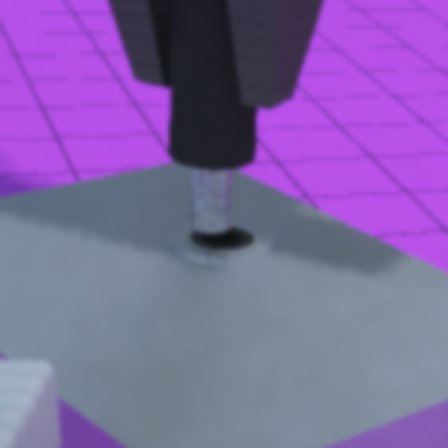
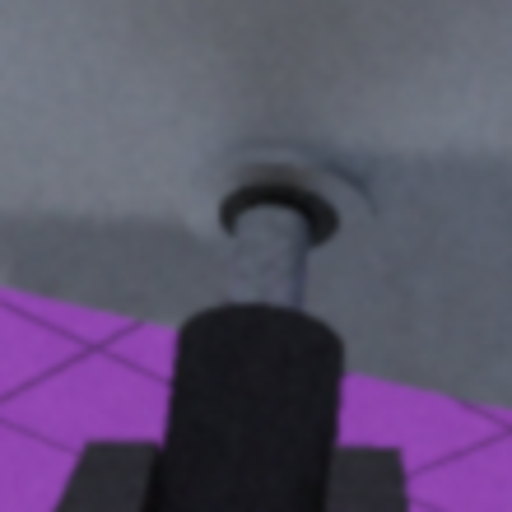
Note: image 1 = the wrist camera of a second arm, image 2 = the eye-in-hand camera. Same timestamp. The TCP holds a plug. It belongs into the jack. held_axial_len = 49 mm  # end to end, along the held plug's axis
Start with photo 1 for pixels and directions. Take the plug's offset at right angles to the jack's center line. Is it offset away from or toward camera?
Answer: Toward

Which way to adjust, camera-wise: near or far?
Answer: Far.

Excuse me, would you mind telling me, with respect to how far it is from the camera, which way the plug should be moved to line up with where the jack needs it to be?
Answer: Farther from the camera

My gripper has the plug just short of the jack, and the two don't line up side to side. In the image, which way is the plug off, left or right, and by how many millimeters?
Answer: Left, 1.6 mm
